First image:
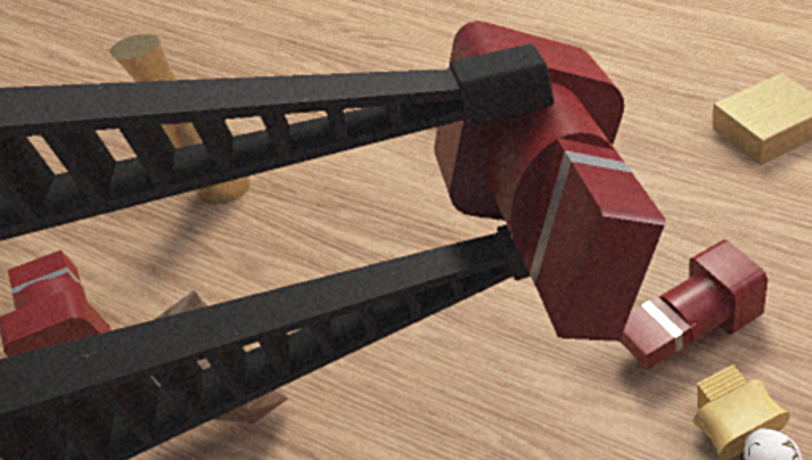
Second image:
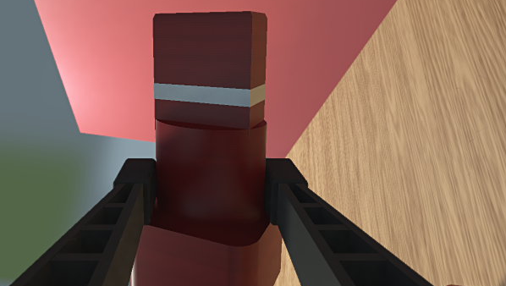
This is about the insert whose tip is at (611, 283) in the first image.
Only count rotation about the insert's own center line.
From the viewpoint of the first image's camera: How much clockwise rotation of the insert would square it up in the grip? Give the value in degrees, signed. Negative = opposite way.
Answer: -26

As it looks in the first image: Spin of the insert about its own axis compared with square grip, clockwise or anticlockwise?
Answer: clockwise

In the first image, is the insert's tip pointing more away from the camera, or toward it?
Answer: toward
